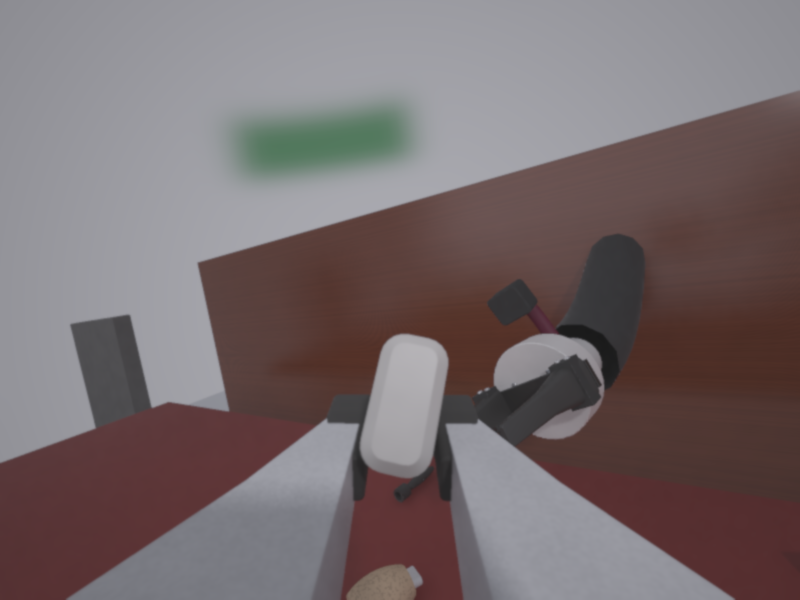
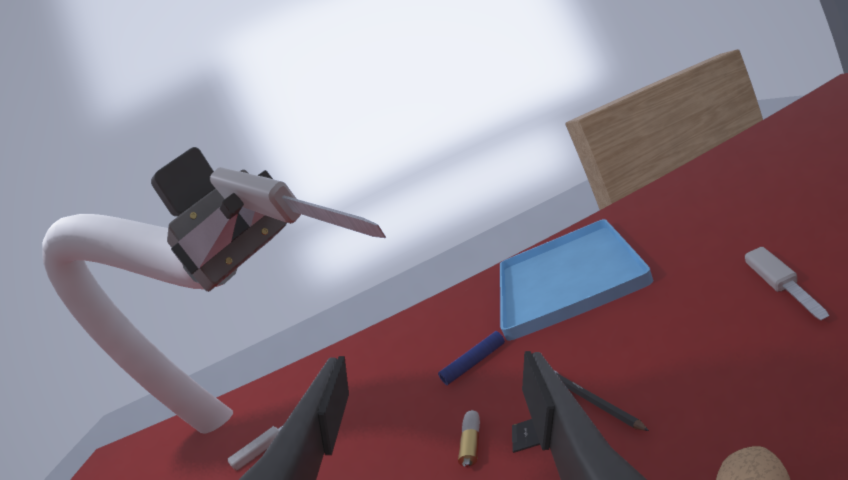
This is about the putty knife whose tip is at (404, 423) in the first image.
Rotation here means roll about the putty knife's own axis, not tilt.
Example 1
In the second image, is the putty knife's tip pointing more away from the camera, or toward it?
toward
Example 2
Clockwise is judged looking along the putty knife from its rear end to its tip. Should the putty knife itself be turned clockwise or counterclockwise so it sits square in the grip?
counterclockwise
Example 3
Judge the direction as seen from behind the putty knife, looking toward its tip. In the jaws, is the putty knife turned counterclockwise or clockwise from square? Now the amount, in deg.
12° clockwise
